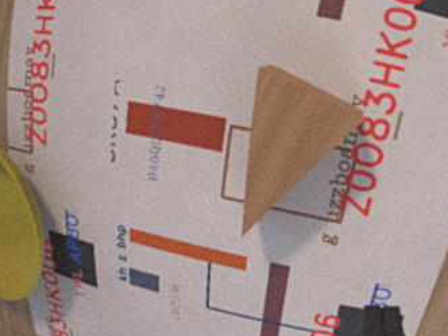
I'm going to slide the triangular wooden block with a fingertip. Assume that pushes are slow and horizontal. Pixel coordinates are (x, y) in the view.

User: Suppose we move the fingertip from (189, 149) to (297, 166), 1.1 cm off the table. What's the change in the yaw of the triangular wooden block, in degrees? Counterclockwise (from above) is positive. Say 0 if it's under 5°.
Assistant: 33
